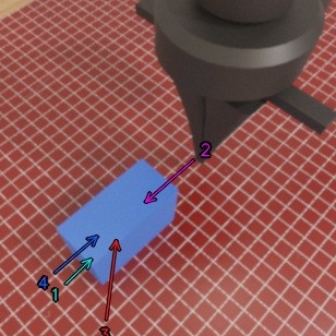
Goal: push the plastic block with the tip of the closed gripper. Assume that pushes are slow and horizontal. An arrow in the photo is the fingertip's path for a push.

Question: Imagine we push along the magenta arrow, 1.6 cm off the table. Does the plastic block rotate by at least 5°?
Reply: No.
